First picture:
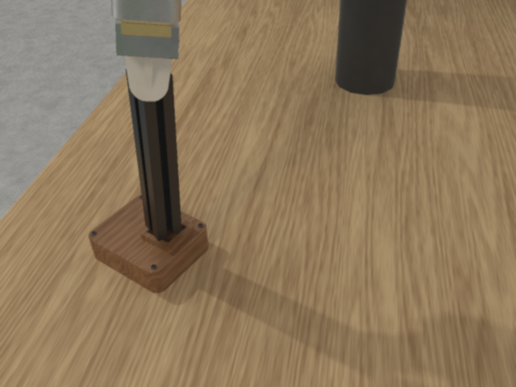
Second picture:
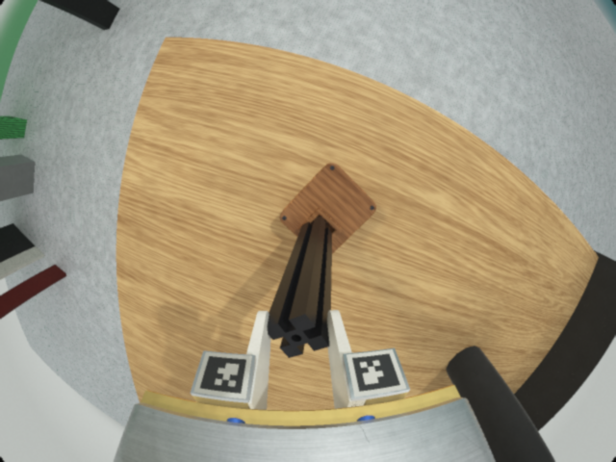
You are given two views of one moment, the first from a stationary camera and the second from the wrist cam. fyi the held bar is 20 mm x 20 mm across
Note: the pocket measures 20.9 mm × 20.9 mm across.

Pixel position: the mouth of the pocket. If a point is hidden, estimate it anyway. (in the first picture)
(167, 228)

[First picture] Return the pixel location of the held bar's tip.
(163, 227)

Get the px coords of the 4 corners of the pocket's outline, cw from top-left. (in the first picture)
(147, 231), (166, 216), (186, 226), (167, 242)

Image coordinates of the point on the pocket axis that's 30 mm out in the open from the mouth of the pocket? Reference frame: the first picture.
(161, 198)

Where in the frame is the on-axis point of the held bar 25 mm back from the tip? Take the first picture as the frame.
(161, 204)

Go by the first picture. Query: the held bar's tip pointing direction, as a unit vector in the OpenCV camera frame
[-0.06, 0.73, 0.68]

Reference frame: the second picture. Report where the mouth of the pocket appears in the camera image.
(319, 230)

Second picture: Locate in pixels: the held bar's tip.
(317, 229)

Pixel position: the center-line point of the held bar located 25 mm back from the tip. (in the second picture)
(315, 239)

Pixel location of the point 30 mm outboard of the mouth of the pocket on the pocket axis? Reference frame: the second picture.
(320, 240)

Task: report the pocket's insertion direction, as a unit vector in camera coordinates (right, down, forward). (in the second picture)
[0.02, -0.27, 0.96]

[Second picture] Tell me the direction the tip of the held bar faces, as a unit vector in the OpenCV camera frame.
[0.10, -0.34, 0.94]

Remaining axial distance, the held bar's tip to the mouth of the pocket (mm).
3.4 mm

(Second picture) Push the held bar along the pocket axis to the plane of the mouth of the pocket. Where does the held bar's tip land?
(317, 228)

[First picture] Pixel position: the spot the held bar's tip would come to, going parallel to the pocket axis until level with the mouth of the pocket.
(164, 231)

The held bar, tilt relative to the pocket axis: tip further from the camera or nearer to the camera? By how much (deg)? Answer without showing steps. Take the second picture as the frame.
4° nearer

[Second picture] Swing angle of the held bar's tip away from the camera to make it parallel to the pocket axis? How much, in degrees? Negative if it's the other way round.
4

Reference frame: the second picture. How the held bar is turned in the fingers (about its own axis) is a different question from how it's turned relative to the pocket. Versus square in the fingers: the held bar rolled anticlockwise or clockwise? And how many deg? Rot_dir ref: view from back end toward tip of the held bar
30° anticlockwise

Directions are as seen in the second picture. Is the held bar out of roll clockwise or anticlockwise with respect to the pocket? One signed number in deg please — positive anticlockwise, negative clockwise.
-18

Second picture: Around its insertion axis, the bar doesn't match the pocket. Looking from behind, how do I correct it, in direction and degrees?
Counter-clockwise by 18°

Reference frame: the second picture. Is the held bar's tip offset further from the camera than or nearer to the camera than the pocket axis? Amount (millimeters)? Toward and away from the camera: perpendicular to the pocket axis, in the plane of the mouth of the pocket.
2.4 mm nearer

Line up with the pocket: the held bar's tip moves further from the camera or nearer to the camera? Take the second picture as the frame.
Further

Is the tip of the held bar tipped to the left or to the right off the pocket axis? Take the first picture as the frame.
Left
